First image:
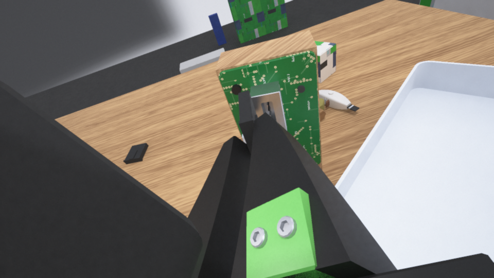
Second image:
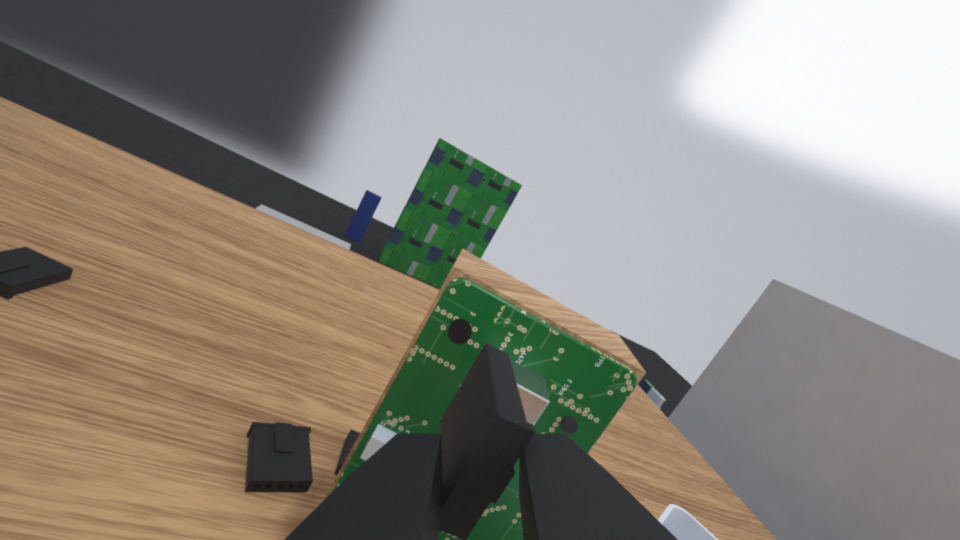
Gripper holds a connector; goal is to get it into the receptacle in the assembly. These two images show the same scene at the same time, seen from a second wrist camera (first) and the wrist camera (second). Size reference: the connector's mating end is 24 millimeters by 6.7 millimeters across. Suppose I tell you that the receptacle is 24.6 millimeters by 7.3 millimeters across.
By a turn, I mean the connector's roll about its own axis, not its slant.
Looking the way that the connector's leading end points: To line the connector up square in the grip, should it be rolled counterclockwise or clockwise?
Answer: Counterclockwise

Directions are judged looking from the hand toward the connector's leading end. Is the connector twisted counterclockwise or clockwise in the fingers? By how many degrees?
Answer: Clockwise, 28.4°

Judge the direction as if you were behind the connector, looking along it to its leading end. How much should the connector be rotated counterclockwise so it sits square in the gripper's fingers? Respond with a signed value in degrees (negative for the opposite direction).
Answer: 28.4

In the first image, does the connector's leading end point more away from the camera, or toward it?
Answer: Away

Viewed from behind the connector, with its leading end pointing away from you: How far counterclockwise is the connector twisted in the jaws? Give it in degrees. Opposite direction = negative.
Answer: -28.4
